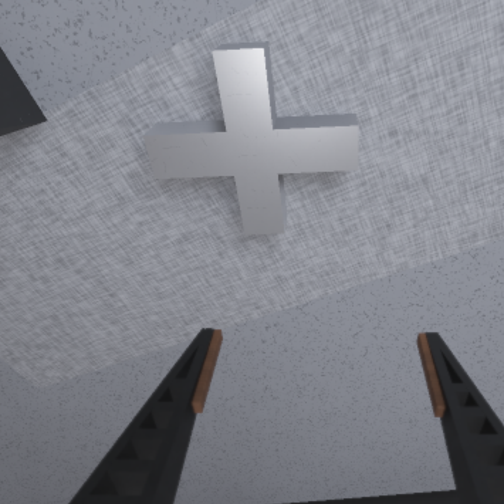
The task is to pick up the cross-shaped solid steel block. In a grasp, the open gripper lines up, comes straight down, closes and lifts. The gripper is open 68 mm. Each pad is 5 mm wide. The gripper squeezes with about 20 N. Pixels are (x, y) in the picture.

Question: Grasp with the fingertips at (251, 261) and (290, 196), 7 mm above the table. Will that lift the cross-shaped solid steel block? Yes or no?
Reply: No
